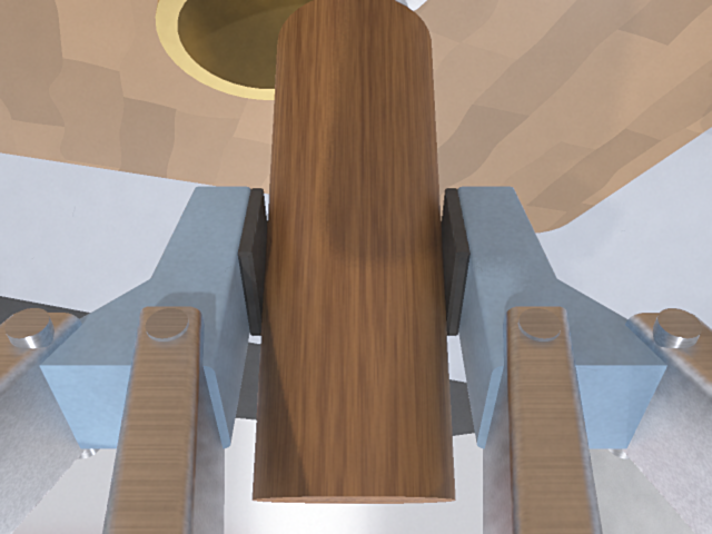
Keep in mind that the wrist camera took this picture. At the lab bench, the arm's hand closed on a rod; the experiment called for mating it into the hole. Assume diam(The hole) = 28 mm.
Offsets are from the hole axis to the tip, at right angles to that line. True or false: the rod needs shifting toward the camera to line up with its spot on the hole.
False

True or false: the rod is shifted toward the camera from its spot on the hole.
True

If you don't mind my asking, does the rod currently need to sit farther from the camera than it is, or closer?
farther

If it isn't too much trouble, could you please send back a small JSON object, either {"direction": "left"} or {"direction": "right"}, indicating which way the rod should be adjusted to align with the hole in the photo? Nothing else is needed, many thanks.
{"direction": "left"}

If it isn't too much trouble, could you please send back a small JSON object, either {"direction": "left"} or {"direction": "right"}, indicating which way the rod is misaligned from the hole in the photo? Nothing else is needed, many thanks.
{"direction": "right"}

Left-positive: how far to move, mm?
16.4 mm
